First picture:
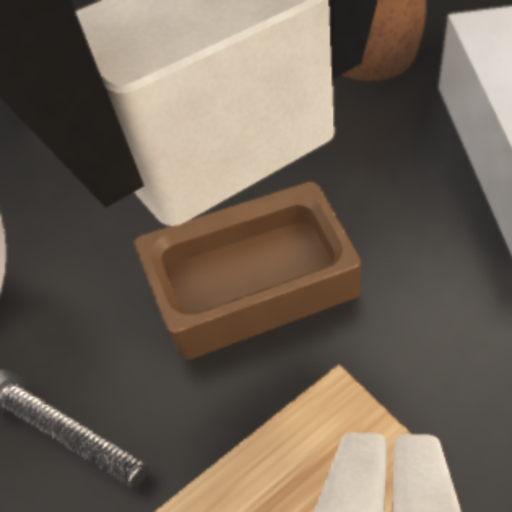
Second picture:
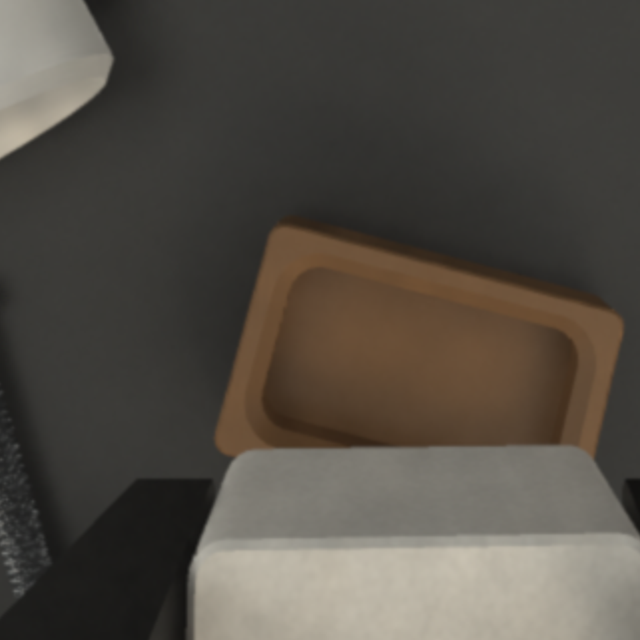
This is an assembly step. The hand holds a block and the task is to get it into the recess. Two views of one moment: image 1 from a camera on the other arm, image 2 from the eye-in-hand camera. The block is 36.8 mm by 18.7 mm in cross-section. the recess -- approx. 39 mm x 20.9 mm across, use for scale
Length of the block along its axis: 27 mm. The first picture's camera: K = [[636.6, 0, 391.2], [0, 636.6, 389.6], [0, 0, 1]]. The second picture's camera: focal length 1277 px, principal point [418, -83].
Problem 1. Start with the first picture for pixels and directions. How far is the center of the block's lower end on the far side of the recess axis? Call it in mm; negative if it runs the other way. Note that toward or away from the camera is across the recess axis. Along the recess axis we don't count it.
-7.9
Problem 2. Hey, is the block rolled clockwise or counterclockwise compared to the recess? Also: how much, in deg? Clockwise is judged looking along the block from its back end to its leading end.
Counterclockwise, 15 deg
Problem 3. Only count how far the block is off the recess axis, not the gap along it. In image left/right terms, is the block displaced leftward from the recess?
No
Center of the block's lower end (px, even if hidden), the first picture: [229, 152]
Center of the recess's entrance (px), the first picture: [247, 250]
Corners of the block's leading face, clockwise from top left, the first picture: [117, 169], [279, 86], [335, 136], [170, 229]
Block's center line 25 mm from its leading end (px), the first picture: [198, 21]
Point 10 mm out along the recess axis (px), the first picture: [240, 222]
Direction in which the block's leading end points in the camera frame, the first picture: [-0.05, 0.44, 0.90]
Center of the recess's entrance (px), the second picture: [421, 381]
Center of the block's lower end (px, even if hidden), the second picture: [412, 544]
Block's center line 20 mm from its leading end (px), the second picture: [420, 627]
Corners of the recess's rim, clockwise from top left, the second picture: [296, 262], [587, 338], [549, 503], [252, 425]
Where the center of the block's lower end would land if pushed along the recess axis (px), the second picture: [403, 443]
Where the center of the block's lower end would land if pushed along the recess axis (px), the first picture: [257, 275]
